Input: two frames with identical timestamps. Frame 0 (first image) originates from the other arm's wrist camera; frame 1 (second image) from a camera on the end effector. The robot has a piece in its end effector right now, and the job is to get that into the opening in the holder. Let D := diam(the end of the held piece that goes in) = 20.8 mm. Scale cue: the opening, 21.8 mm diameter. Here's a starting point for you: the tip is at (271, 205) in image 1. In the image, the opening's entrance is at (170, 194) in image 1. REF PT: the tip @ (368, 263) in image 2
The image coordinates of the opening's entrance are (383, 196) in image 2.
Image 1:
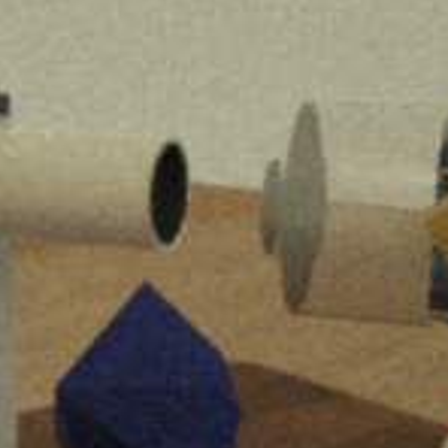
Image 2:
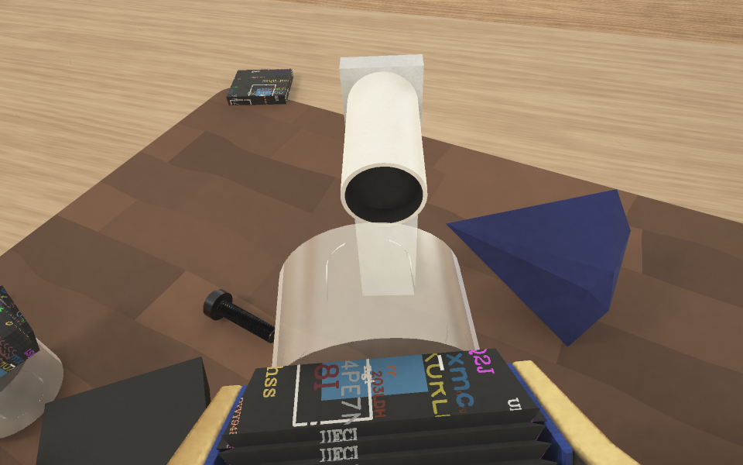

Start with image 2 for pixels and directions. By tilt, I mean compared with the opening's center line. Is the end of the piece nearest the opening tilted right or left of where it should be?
left
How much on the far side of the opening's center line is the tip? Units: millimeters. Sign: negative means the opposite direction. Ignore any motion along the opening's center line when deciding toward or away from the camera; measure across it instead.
0.3
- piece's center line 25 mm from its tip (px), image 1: (400, 213)
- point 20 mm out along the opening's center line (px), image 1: (261, 200)
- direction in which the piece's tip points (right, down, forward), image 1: [-0.95, -0.08, 0.32]
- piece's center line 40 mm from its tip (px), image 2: (381, 429)
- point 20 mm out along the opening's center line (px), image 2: (384, 252)
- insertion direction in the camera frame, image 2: [0.01, -0.74, 0.67]
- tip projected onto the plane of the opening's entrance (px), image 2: (369, 197)
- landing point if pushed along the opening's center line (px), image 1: (162, 197)
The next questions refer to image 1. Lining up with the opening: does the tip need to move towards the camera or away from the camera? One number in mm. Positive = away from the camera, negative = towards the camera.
3.9
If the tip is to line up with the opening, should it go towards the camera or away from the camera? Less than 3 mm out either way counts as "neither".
away
